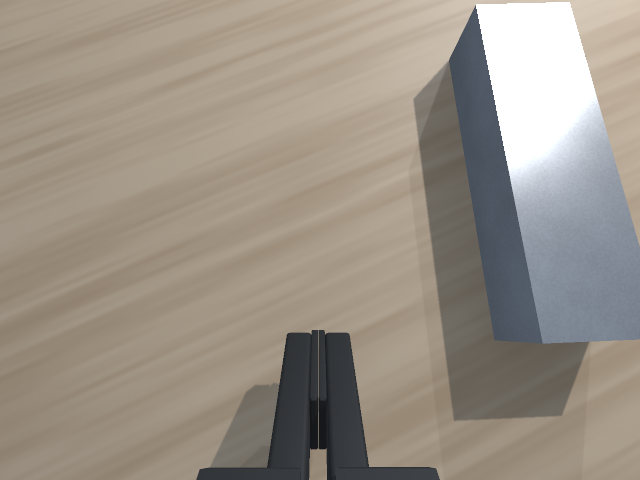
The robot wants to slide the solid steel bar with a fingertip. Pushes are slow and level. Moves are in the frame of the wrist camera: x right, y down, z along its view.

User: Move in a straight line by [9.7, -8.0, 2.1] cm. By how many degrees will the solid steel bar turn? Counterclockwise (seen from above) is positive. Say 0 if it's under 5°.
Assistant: 0
